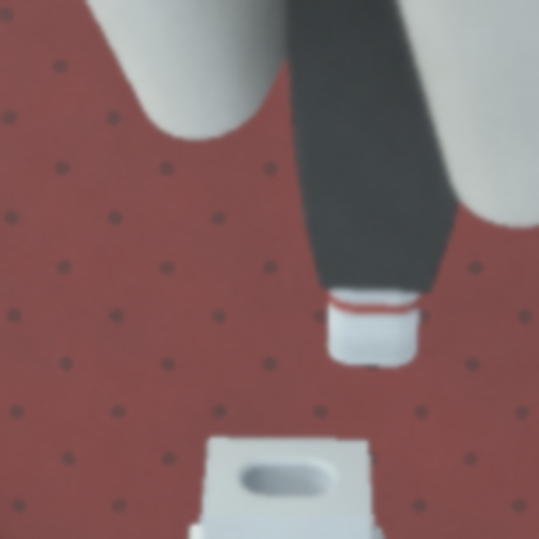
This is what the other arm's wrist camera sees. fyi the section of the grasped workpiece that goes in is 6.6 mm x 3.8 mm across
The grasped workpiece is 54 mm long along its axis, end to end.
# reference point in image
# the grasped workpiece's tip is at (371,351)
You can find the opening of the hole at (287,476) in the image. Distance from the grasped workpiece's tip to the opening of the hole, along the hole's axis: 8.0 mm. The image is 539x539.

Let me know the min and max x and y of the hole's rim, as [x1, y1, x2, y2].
[242, 460, 333, 493]
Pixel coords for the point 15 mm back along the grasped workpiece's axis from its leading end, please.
(379,171)
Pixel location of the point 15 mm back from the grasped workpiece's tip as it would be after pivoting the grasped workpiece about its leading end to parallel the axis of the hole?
(378,171)
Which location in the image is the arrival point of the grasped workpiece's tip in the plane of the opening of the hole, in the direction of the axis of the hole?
(368,441)
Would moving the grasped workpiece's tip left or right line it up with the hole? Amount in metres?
0.0060 m left
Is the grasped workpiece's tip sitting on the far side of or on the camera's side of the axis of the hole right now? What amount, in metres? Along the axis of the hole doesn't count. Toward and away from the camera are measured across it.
0.0047 m to the far side
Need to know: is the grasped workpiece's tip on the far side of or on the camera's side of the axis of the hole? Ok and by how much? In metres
0.0047 m to the far side
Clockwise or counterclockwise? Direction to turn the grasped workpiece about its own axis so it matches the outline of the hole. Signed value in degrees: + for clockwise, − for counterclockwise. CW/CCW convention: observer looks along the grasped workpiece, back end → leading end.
-1
